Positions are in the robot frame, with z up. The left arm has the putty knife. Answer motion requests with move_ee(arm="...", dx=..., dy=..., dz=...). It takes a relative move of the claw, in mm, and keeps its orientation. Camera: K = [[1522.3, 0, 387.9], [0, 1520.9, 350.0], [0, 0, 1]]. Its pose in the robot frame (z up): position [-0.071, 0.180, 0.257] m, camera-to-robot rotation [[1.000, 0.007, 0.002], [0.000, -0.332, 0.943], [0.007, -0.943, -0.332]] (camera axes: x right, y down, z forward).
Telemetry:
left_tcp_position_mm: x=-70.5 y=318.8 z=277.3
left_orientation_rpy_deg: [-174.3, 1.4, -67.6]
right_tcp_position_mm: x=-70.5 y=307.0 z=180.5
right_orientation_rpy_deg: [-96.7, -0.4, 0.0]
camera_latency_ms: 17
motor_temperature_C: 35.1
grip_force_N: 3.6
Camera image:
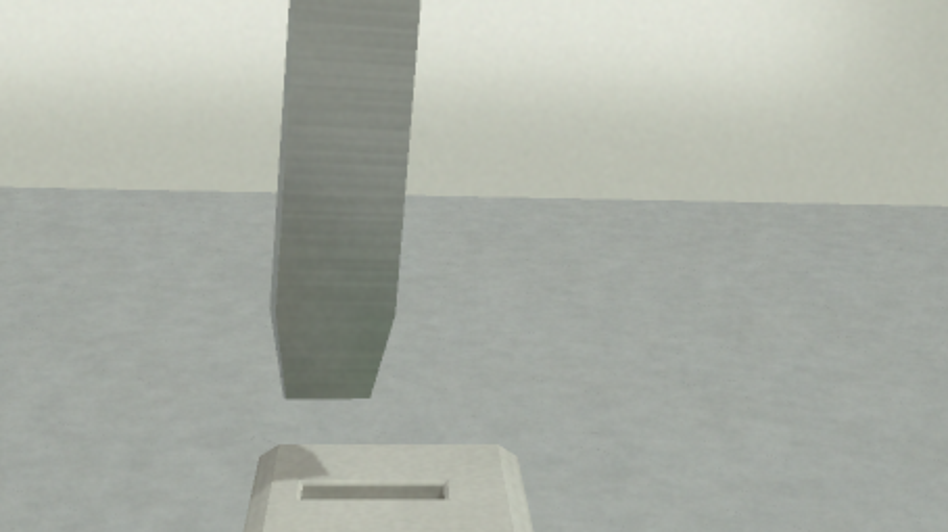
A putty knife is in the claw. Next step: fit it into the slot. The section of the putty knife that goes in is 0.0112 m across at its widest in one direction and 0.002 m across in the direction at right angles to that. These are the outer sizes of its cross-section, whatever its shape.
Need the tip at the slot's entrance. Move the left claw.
move_ee(arm="left", dx=4.2, dy=0.6, dz=-9.4)
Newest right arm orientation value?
[-96.7, -0.4, 0.0]
